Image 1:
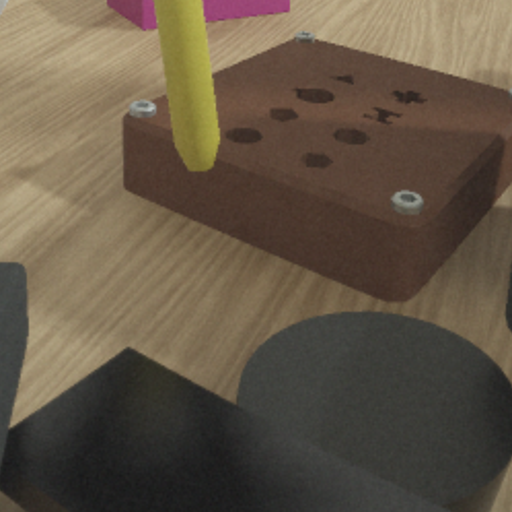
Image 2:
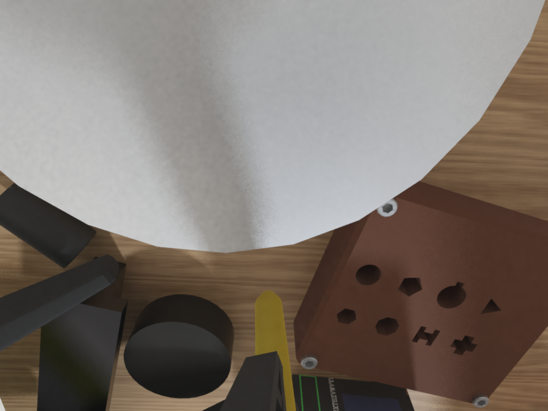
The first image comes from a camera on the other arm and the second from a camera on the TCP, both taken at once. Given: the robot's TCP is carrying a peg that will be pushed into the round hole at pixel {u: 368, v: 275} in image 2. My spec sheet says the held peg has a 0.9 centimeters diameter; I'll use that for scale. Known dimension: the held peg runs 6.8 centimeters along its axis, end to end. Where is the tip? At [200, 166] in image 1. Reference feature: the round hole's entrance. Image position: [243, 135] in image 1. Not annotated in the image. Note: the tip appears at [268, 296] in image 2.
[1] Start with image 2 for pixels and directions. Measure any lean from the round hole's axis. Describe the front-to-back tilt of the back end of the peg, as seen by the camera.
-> Leaning toward the camera
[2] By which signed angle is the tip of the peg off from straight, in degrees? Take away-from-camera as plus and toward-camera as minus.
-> +9°
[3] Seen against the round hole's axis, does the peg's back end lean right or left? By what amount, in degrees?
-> 4 degrees right
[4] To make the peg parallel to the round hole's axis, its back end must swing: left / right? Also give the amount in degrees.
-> 4 degrees left
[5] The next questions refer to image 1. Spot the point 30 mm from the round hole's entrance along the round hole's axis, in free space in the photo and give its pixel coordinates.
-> [249, 16]
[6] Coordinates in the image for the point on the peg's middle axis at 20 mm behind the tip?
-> [187, 69]
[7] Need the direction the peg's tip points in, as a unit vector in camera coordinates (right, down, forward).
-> [0.15, 0.94, 0.29]
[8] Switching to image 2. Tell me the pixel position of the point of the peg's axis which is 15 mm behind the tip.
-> [269, 321]
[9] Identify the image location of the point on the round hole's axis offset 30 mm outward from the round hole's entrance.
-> [391, 336]
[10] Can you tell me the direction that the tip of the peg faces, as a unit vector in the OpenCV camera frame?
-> [-0.05, -0.28, 0.96]
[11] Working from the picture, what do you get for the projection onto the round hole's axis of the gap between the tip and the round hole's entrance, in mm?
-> 9.1
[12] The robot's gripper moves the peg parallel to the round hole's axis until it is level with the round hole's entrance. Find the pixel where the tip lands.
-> [268, 280]
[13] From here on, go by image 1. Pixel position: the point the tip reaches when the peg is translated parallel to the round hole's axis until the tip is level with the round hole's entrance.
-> [199, 206]
